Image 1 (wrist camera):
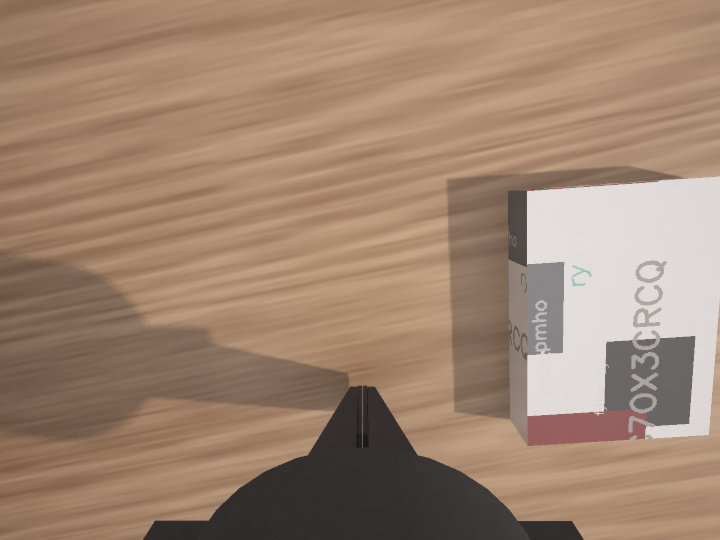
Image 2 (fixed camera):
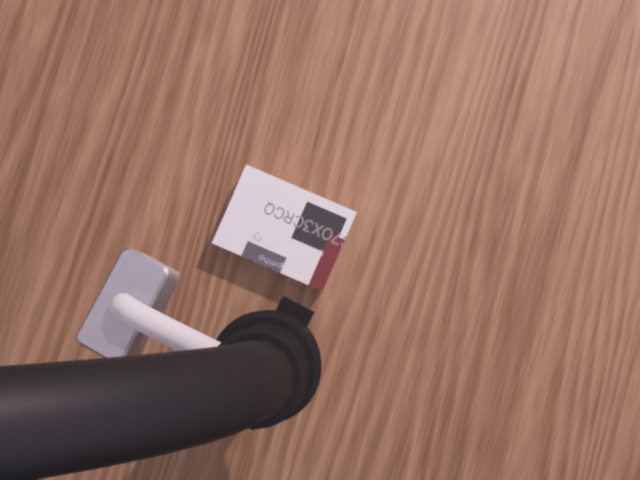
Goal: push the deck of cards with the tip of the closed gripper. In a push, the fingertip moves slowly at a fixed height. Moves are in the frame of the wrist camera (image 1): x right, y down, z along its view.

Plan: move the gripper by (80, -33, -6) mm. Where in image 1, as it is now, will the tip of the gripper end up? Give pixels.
(581, 320)

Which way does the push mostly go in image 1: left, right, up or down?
right

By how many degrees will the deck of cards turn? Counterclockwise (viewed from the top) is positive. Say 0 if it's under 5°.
0

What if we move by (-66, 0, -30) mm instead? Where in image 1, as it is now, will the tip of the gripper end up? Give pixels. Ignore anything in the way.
(150, 435)

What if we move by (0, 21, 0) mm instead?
(362, 460)

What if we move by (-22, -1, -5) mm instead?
(302, 406)
